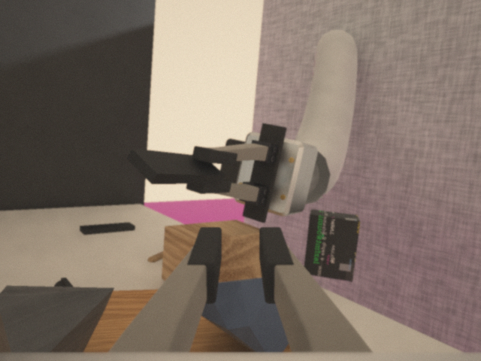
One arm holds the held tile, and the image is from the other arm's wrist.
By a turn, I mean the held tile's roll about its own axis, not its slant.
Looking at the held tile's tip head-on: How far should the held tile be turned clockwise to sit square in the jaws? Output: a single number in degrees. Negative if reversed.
-24
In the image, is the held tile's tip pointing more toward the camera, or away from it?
toward
